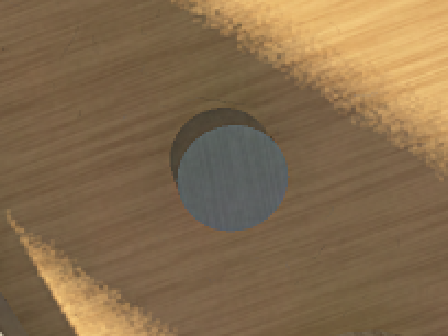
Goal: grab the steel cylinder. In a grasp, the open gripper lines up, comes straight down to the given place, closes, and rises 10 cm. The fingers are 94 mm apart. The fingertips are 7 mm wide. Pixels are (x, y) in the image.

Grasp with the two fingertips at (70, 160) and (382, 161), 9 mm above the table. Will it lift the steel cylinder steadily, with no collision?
Yes
